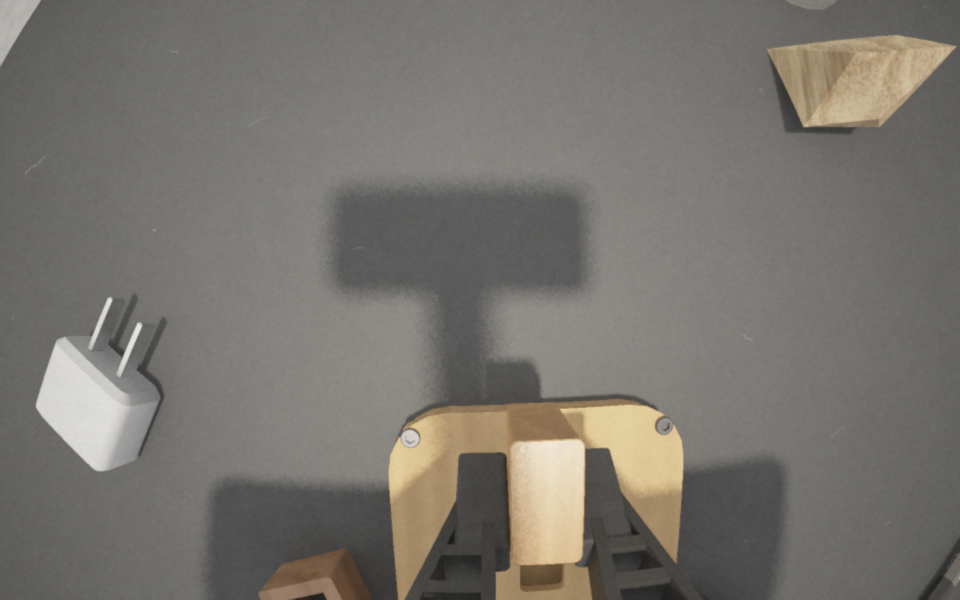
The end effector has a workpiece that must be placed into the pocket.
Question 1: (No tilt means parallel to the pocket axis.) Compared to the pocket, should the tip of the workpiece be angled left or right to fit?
Left.
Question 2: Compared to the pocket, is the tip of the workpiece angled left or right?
Right.
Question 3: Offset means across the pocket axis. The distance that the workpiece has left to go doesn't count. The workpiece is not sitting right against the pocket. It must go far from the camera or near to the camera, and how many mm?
Far from the camera, by 30 mm.
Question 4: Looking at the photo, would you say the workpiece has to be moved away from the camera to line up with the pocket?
Yes
